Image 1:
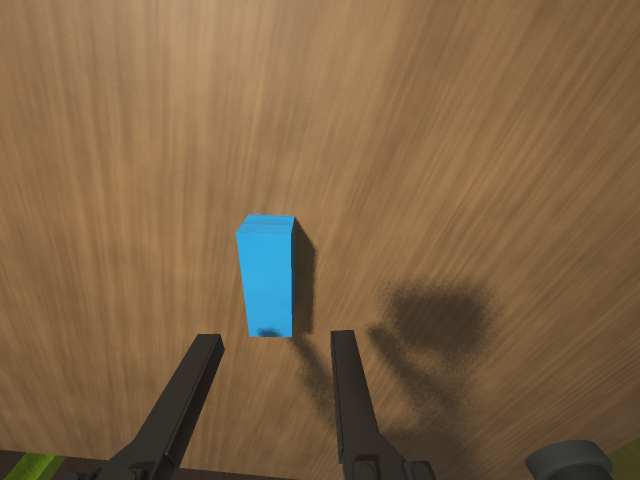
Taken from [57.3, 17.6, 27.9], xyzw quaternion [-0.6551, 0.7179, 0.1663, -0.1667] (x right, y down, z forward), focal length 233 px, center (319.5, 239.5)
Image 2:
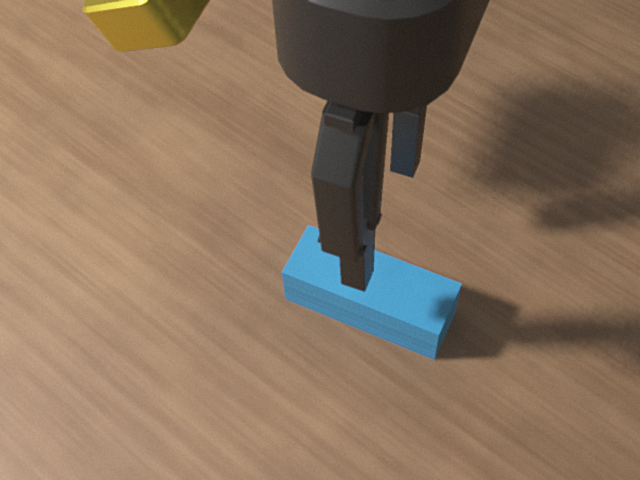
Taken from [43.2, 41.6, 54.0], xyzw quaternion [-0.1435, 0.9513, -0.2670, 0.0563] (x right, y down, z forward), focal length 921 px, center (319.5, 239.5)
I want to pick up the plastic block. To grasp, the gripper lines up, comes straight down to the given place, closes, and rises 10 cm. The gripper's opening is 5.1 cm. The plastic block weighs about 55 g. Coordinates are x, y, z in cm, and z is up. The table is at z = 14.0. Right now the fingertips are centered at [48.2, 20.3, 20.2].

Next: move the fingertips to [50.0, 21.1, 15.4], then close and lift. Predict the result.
It's held firmly, and lifts cleanly.
